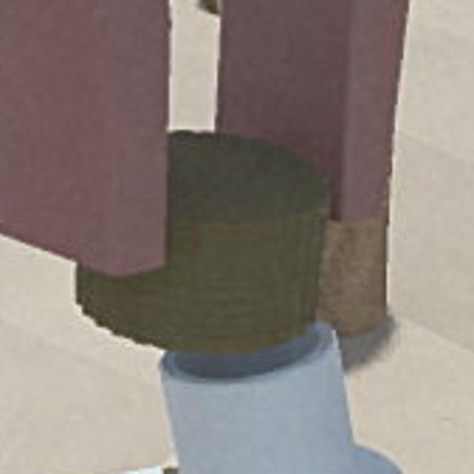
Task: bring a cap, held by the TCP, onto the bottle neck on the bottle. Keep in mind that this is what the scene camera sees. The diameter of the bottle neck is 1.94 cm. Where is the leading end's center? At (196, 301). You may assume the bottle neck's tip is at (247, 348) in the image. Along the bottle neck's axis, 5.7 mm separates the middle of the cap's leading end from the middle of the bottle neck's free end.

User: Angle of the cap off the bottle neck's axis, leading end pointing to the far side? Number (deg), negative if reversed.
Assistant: 5
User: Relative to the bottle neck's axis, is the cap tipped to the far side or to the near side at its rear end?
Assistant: Near side
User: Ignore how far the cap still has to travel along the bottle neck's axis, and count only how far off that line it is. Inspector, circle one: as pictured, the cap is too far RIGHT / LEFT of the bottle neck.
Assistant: Left
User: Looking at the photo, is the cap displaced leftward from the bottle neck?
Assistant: Yes
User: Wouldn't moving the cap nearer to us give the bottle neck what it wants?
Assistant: Yes
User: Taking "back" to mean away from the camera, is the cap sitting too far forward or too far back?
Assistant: too far back
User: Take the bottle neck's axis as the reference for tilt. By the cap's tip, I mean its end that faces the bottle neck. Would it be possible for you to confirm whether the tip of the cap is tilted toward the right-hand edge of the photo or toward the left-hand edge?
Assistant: It is tilted toward the left-hand edge.
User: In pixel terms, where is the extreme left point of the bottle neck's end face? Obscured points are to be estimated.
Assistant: (157, 364)
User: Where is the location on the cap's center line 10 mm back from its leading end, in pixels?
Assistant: (203, 213)
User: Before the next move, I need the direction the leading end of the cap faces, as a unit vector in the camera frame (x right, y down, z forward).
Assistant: [-0.12, 0.85, 0.52]
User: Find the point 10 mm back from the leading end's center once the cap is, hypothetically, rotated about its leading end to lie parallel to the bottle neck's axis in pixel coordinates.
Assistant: (179, 212)
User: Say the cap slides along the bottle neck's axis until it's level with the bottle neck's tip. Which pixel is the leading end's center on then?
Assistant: (206, 350)
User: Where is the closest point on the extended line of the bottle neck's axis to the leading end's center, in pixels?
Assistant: (238, 298)
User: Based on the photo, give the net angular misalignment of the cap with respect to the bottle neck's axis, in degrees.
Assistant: 15
